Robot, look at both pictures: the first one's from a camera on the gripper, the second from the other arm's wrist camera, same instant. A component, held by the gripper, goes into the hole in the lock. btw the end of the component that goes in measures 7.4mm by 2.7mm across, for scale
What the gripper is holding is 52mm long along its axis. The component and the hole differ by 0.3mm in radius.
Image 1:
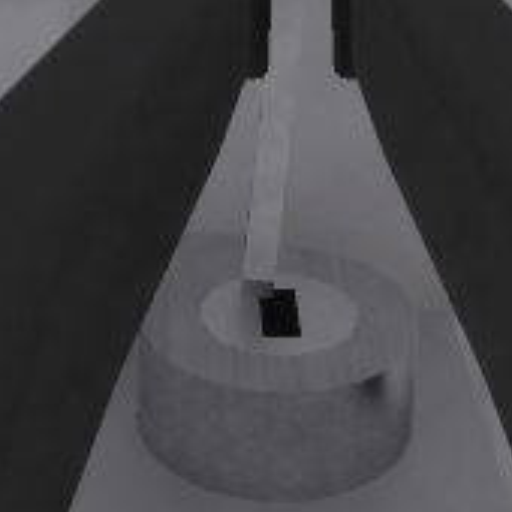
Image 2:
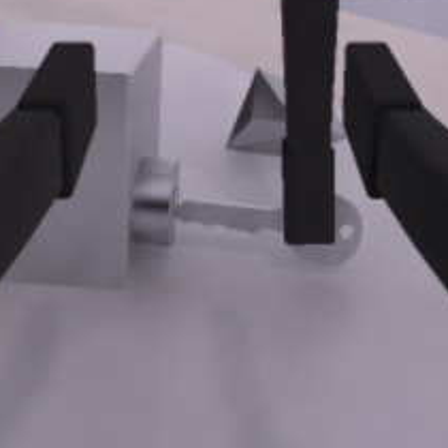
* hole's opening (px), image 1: (279,313)
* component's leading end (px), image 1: (256,290)
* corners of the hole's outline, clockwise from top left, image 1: (257,289), (294,289), (301,338), (263,338)
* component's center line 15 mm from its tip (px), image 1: (273,130)
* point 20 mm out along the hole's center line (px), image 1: (289,95)
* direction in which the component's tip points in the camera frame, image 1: [-0.10, 0.97, 0.22]
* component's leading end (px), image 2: (175,211)
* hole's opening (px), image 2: (174,203)
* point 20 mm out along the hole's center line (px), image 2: (246,208)
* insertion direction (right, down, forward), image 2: [-1.00, -0.06, 0.07]
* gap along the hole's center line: 0 mm
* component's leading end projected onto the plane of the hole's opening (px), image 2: (174,211)
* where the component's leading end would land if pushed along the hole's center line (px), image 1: (256,294)
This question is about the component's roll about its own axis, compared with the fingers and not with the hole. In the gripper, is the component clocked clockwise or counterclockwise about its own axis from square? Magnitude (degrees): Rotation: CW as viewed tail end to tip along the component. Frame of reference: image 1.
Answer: 0°
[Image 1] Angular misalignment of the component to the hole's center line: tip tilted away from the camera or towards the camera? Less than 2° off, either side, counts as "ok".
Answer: ok
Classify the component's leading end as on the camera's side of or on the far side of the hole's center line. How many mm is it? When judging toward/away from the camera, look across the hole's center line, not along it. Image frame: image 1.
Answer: 3 mm to the far side
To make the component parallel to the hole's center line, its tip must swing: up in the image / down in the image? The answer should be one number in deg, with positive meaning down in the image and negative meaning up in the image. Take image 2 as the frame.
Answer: +2
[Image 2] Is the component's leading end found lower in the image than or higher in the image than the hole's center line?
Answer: lower
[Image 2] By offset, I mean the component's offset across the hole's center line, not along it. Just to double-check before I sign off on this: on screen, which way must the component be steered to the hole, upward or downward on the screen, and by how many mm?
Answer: Upward, 2 mm
